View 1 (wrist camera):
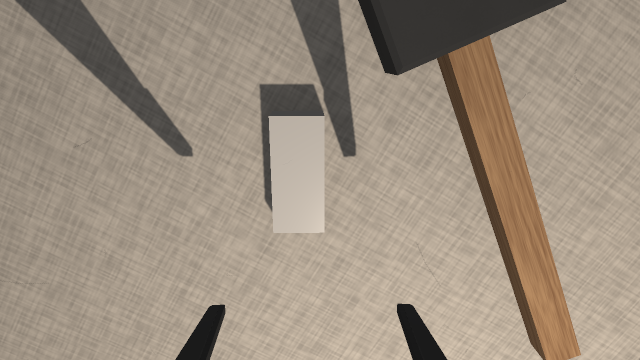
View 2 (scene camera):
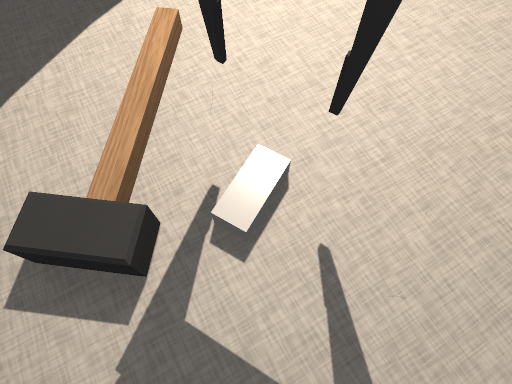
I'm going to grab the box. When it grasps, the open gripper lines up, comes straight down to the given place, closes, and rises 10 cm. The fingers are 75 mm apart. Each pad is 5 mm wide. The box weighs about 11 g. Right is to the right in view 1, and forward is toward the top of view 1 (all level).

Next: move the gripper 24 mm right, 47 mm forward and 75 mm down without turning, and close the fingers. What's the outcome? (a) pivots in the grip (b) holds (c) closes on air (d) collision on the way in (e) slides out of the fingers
d
